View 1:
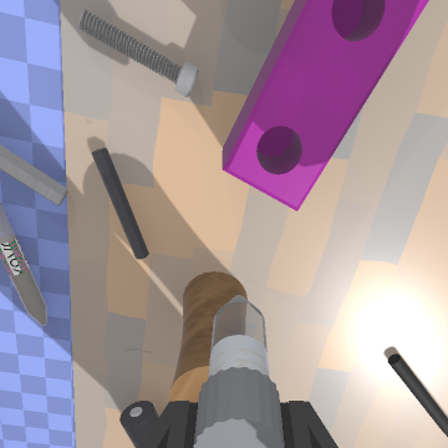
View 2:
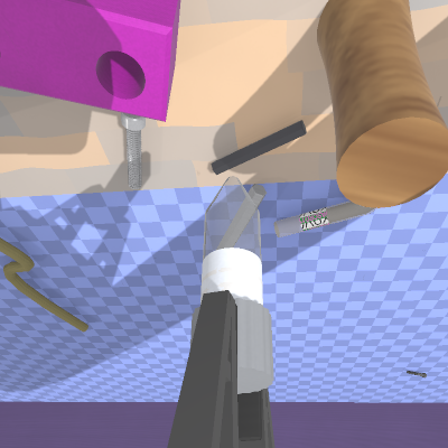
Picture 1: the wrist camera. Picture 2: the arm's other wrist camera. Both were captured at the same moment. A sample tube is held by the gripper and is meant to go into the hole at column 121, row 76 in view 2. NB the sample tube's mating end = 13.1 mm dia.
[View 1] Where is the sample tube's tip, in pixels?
[239, 300]
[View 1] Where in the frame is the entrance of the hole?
[279, 150]
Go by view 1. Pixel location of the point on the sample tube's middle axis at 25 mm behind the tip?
[239, 356]
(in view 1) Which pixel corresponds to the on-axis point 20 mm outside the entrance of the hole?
[286, 168]
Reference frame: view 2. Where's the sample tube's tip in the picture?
[232, 181]
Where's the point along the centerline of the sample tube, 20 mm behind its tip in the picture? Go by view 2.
[232, 245]
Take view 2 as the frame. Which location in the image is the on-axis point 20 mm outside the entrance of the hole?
[108, 121]
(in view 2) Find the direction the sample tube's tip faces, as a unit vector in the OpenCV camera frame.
[0.00, -0.89, 0.46]
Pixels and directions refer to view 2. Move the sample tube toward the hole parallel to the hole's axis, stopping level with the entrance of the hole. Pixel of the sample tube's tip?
[236, 92]
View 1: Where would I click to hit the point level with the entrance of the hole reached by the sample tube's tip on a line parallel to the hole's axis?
[236, 247]
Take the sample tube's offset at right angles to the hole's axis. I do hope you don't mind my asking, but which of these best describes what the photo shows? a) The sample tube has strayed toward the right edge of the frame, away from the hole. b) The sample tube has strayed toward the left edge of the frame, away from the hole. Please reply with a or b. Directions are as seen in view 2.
a
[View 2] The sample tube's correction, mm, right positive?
-33 mm
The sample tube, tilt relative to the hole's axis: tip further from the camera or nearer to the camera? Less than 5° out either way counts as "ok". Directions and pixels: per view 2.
ok
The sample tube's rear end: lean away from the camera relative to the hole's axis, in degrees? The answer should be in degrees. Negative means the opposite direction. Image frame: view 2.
0.7
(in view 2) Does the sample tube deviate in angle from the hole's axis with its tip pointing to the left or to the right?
left
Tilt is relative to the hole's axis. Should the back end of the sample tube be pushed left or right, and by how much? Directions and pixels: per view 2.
Left, 1.7°
